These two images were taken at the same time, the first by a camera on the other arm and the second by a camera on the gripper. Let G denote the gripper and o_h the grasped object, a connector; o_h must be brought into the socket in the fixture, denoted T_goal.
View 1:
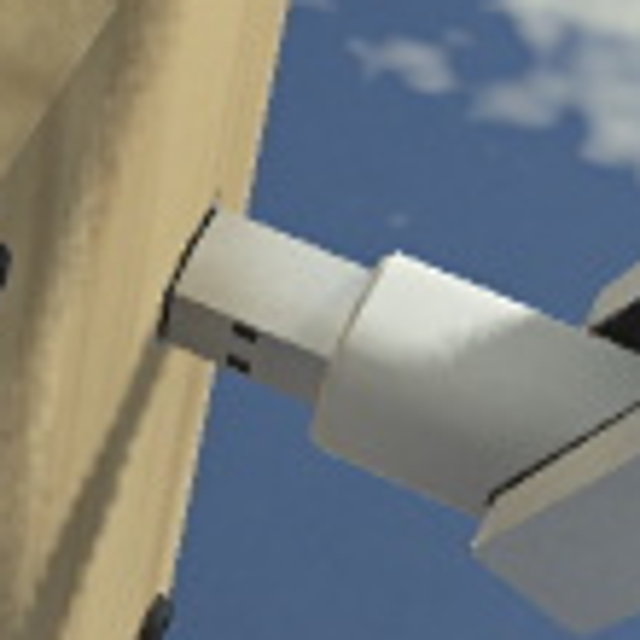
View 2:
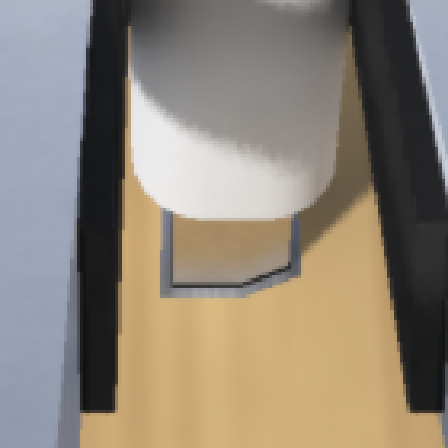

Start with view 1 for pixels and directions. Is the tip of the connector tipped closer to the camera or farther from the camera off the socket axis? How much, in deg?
0.1° closer
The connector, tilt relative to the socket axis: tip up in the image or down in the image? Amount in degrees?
0.0°
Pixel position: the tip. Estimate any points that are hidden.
[187, 278]
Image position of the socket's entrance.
[184, 277]
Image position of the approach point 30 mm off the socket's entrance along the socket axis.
[598, 454]
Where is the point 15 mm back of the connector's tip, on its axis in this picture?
[390, 365]
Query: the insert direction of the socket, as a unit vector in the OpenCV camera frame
[-0.88, -0.39, 0.28]
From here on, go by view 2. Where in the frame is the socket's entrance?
[229, 227]
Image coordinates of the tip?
[229, 226]
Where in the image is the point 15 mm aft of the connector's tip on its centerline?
[234, 96]
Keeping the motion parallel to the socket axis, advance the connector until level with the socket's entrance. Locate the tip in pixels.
[229, 227]
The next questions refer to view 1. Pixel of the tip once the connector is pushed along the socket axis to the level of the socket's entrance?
[185, 277]
